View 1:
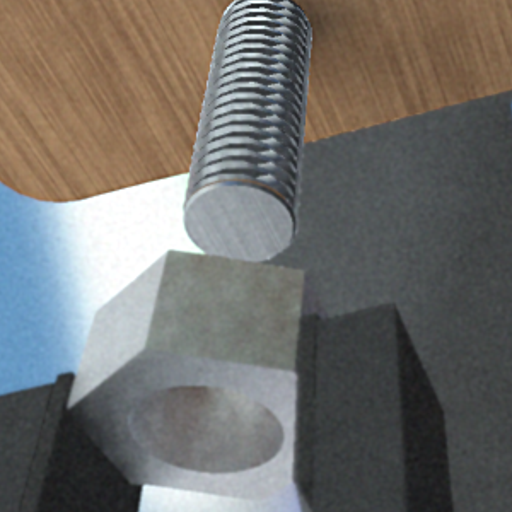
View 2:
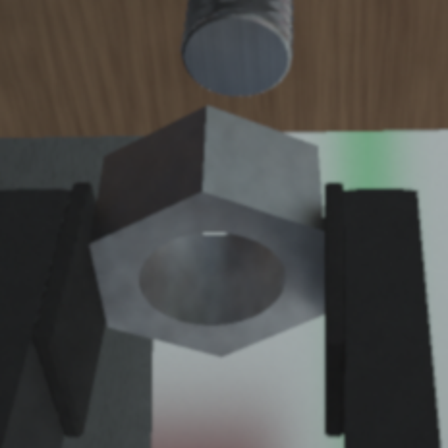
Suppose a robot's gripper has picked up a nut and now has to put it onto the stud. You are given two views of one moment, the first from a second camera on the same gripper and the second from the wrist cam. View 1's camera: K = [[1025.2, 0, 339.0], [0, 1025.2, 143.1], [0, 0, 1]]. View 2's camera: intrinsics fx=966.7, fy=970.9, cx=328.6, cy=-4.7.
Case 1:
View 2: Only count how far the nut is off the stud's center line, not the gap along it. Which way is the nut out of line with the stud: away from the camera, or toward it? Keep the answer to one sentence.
It is out of line away from the camera.
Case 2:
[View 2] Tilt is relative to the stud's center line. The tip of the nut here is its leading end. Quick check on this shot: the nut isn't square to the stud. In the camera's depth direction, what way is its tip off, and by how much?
Away from the camera, 2°
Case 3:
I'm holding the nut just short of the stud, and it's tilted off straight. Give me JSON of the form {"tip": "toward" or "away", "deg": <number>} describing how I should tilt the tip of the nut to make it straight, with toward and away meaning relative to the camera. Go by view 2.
{"tip": "toward", "deg": 2}
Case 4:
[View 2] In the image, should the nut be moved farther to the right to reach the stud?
Yes
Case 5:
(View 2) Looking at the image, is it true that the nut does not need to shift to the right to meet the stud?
No
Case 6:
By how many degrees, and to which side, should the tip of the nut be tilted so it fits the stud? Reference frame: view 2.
2° to the right
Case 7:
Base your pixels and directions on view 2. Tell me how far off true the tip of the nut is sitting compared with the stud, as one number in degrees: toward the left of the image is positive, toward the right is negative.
2°
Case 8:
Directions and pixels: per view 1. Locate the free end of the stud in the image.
[238, 225]
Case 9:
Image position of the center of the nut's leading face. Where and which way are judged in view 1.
[223, 329]
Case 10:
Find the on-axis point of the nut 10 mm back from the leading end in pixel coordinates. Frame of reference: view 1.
[206, 429]
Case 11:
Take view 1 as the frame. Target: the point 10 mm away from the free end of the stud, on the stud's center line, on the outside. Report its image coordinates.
[228, 300]
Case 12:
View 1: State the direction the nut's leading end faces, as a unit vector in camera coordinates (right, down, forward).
[0.05, -0.66, 0.75]
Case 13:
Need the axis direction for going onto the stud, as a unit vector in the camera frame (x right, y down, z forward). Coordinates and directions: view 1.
[0.02, -0.63, 0.77]
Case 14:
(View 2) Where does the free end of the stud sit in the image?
[236, 58]
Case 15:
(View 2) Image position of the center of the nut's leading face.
[216, 190]
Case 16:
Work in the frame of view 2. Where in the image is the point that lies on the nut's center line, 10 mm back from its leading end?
[213, 279]
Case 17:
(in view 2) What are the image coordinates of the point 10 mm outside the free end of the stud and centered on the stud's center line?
[231, 127]
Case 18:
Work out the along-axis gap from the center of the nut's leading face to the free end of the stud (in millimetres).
15.8 mm
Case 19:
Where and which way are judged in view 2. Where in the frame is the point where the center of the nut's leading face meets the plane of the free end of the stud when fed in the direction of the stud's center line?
[226, 76]
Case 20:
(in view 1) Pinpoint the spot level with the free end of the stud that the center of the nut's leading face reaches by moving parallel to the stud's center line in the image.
[240, 205]
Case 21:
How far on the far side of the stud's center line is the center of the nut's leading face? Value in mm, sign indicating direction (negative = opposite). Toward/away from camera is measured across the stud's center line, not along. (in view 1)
-2.8
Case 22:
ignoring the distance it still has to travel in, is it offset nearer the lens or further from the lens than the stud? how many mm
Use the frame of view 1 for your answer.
nearer the lens, 2.8 mm
